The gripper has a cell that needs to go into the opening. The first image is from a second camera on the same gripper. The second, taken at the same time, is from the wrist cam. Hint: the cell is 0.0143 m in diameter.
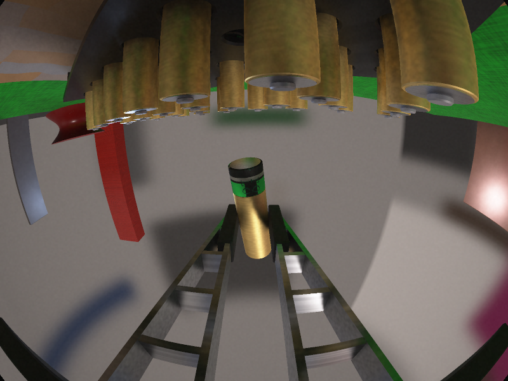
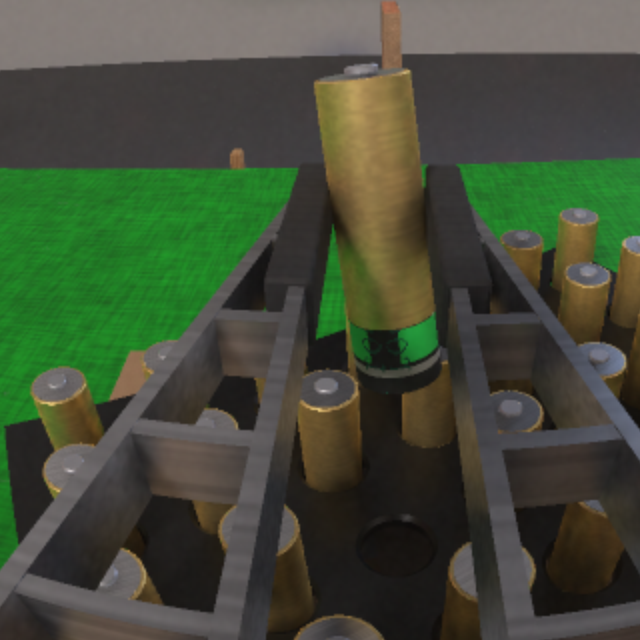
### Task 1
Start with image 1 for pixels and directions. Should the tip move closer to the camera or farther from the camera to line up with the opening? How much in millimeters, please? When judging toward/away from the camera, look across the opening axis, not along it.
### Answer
closer, 1 mm
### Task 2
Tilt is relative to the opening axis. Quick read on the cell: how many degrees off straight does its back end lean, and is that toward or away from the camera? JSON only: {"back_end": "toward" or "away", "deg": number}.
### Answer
{"back_end": "away", "deg": 8}
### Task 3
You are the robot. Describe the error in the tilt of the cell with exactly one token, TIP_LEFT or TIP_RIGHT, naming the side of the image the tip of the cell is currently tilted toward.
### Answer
TIP_LEFT
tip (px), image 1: [245, 162]
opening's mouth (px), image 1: [243, 38]
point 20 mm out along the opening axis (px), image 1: [244, 83]
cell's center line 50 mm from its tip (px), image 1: [258, 249]
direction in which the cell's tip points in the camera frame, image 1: [-0.12, -0.87, -0.48]
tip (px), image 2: [399, 372]
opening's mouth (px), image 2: [396, 544]
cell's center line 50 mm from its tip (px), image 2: [361, 74]
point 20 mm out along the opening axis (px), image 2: [396, 491]
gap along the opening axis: 52 mm
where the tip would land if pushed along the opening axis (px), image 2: [399, 542]
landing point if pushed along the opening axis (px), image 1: [242, 38]
